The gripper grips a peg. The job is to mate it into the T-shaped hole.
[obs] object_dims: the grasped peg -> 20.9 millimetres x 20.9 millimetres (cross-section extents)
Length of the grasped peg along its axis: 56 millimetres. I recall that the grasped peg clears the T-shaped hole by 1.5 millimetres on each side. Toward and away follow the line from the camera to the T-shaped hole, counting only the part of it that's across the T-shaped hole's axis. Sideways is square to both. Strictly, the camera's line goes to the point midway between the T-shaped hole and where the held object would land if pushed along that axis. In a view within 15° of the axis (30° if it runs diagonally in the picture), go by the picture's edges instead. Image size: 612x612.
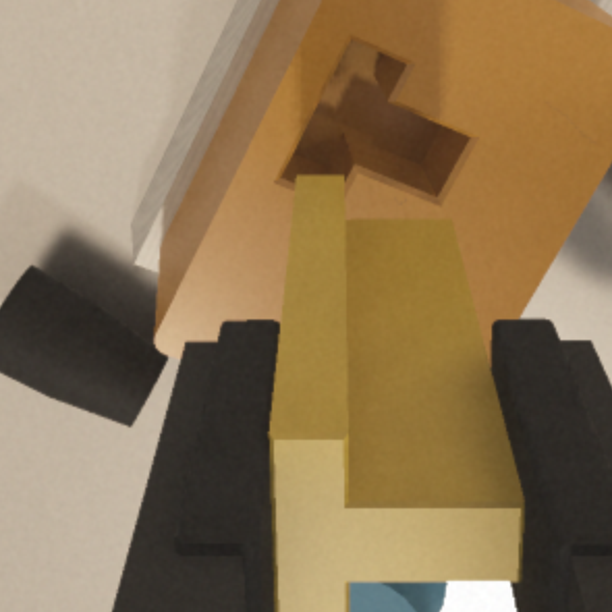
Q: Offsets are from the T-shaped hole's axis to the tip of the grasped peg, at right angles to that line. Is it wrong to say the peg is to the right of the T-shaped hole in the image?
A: Yes
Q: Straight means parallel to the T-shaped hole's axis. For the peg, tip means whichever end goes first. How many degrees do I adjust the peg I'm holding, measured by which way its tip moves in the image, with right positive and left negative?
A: -6°
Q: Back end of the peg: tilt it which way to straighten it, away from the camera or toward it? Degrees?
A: Away from the camera, 6°
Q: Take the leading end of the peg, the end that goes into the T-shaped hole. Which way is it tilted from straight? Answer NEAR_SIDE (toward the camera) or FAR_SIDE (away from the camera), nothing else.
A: FAR_SIDE
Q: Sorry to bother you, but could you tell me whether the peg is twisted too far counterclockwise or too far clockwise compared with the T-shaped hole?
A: Counterclockwise
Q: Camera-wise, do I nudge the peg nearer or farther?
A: nearer
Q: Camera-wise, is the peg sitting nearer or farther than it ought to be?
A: farther
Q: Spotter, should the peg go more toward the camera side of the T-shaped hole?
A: Yes
